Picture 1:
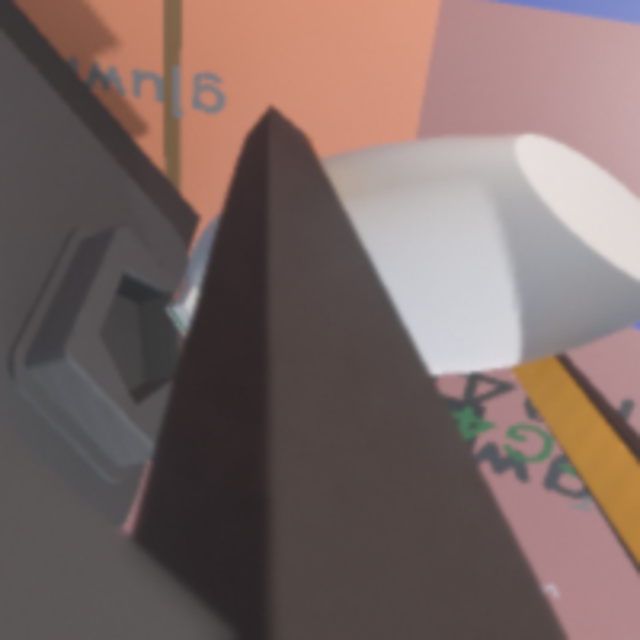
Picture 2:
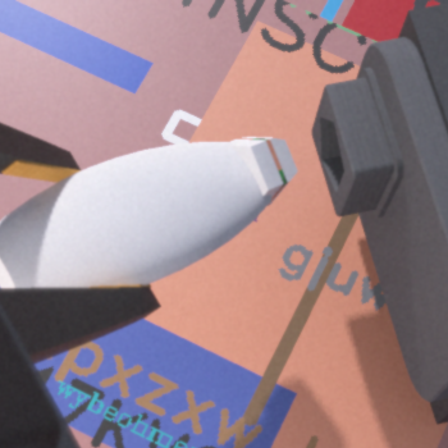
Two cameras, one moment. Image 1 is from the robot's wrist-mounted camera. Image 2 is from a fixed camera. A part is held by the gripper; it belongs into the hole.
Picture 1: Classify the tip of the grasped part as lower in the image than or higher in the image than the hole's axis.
higher
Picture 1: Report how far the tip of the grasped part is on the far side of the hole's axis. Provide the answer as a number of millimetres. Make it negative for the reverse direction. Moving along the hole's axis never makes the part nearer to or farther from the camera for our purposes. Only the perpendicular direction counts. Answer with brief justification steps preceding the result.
Picture 1: tip at (210, 309), hole at (143, 333)
Picture 2: tip at (278, 161), hole at (331, 152)
Let g be the gap along the axis, d the offset away from picture 1's camera, and s the offset downward in picture 1
s ≈ -0.7 mm
In picture 1 it looks 10.8 mm out along the axis: 0.73 g + 0.69 d = 10.8
In picture 2 it looks 12.6 mm out along the axis: 0.96 g + 0.25 d - 0.09 s = 12.6
Solving: g = 12.4 mm, d = 2.5 mm
So: 2.5
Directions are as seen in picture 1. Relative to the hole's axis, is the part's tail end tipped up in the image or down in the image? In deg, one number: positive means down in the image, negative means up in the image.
1
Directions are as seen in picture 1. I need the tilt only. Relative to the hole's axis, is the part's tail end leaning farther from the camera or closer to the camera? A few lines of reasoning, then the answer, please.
If it were straight, the part would be seen about 51° from end-on
It's seen about 24° from end-on
Its tail end leans 51 - 24 = 27° closer to the camera, so its tip points farther from the camera
So: closer
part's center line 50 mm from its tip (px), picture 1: (399, 262)
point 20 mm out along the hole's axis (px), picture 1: (240, 306)
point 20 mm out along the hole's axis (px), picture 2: (249, 168)
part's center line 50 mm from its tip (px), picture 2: (108, 229)
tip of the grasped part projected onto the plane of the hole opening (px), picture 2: (327, 152)
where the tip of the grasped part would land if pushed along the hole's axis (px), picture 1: (154, 325)
